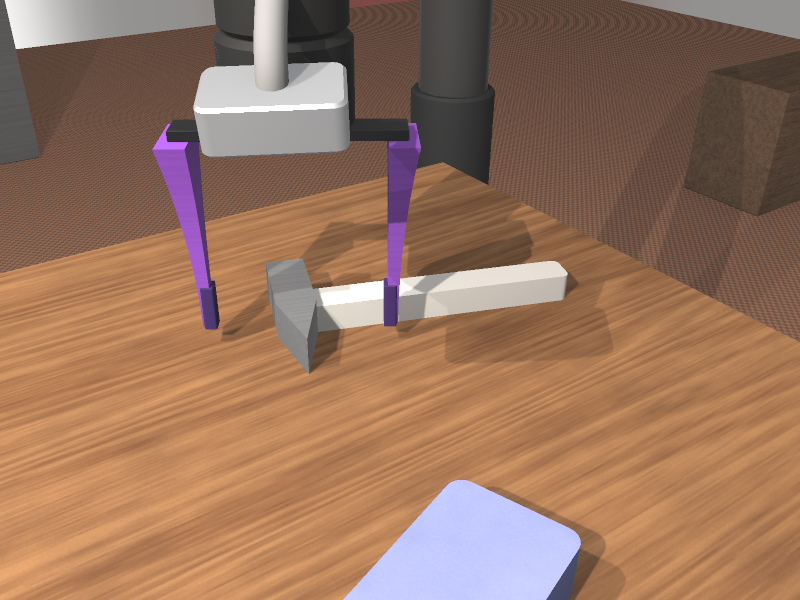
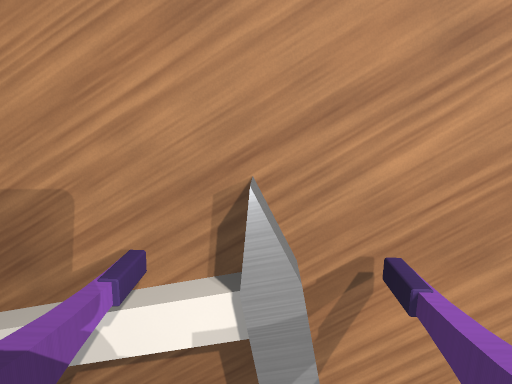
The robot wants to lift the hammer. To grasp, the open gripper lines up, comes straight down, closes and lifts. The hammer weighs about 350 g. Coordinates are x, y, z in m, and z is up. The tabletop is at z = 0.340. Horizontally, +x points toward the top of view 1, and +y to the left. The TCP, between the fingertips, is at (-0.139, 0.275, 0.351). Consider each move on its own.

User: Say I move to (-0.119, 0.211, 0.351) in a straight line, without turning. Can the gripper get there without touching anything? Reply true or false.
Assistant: false

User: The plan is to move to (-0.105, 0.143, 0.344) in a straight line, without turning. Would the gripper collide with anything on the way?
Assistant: Yes

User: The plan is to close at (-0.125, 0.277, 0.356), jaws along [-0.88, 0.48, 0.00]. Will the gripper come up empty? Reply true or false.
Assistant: false

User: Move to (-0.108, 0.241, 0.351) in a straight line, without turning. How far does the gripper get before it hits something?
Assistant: About 0.025 m

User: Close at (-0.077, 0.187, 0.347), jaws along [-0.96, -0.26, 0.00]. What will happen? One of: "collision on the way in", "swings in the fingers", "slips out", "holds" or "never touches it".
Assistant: swings in the fingers

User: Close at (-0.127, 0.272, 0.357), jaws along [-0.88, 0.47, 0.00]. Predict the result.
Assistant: It's held firmly, and lifts cleanly.
